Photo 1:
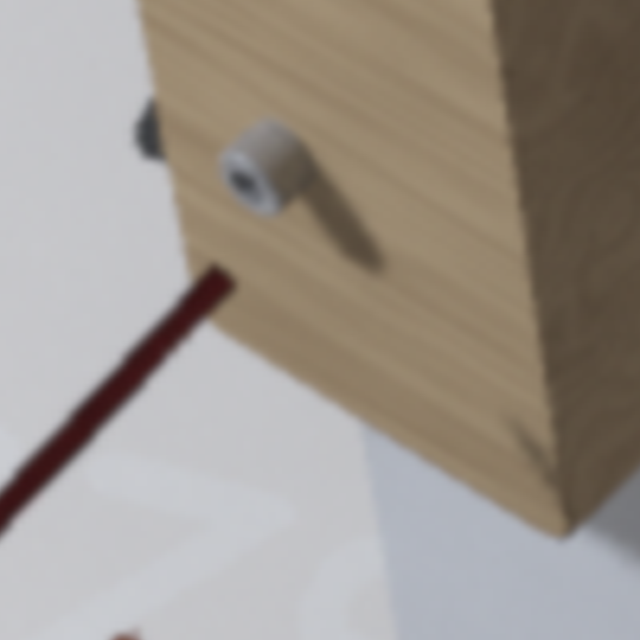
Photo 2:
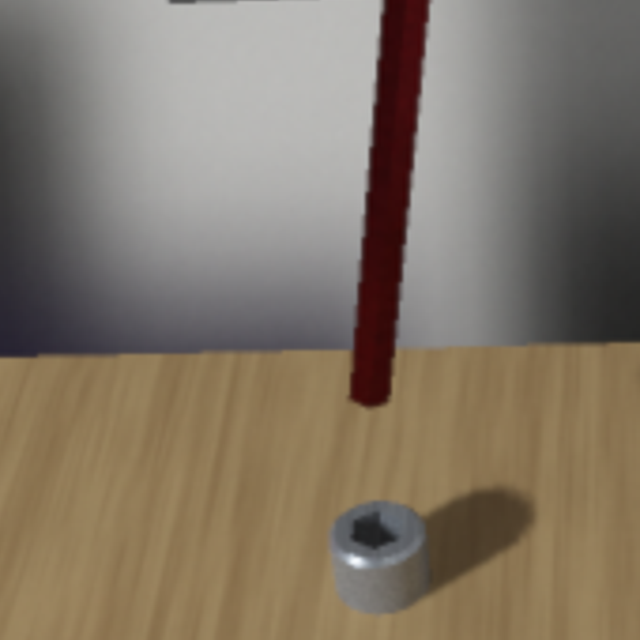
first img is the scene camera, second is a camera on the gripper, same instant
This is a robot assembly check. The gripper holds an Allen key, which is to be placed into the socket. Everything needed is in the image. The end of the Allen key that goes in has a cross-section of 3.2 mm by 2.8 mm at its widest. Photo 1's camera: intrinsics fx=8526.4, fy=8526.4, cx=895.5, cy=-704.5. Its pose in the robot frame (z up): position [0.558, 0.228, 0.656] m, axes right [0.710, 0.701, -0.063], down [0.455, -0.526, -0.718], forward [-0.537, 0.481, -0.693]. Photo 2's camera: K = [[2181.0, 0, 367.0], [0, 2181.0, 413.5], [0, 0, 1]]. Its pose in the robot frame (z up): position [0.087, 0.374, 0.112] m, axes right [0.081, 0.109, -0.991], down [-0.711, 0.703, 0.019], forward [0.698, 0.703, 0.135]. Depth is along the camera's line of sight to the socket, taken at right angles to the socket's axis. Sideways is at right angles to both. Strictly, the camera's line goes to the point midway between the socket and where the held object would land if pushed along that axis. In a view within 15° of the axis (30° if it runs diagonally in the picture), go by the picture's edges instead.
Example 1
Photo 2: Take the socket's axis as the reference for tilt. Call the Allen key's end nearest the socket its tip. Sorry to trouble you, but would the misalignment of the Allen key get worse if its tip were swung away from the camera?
Yes
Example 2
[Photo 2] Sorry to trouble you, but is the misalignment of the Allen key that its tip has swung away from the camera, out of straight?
Yes
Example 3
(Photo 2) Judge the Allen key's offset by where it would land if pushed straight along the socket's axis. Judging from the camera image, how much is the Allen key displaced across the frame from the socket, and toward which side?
1 mm toward the right
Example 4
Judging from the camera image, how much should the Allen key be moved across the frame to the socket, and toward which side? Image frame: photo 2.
1 mm toward the left
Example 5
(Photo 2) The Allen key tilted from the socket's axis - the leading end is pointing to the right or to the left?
left
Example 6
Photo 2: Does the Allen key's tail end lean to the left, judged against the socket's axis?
no
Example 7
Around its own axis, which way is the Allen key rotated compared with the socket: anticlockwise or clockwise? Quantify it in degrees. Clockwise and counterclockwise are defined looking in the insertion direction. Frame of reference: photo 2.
Can't tell exactly from this view: somewhere between 2° clockwise and 27° anticlockwise. A closer look or another angle would help.
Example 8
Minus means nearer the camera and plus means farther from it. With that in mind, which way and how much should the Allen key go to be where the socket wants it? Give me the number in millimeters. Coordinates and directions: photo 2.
-5 mm
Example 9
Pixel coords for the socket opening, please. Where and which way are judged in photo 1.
[246, 186]
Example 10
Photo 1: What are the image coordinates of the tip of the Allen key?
[225, 274]
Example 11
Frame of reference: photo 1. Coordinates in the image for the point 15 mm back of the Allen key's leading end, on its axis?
[98, 409]
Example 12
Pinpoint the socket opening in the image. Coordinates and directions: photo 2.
[376, 529]
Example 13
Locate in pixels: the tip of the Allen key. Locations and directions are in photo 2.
[369, 395]
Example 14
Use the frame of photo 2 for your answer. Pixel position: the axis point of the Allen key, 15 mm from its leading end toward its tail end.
[385, 219]
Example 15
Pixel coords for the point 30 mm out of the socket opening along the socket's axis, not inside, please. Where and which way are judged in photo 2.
[327, 159]
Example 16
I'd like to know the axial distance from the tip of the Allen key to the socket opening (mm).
8
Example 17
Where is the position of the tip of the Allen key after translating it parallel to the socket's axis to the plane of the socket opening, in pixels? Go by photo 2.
[380, 483]
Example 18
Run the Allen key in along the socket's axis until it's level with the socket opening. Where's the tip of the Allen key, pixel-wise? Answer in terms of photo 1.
[291, 213]
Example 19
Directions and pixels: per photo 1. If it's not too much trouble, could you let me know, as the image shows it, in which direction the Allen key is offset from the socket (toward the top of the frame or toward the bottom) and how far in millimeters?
Toward the bottom of the frame, 4 mm
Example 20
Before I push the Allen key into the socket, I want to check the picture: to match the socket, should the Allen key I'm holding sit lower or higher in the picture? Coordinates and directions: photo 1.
higher
